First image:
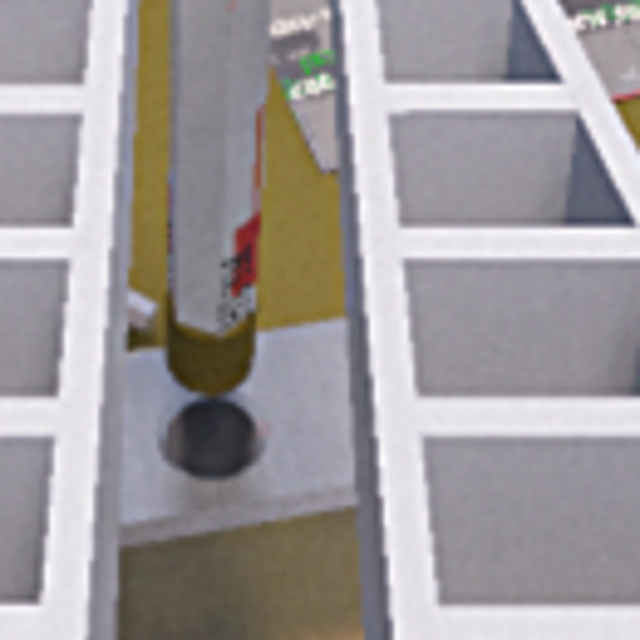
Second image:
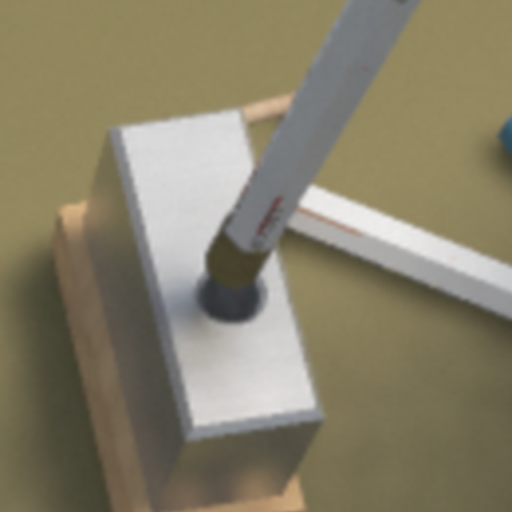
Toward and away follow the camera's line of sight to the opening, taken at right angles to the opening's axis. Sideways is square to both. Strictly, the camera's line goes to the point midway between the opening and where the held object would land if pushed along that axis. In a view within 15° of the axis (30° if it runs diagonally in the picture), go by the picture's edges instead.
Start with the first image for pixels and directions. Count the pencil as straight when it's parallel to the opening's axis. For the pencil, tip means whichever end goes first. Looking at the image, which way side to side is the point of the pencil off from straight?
Left
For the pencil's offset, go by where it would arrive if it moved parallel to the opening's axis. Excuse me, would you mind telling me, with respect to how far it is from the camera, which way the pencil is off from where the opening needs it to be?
Too far from the camera
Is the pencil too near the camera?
No
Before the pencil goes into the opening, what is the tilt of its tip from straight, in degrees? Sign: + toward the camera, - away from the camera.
-5°
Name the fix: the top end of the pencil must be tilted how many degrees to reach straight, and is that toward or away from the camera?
5 degrees away from the camera
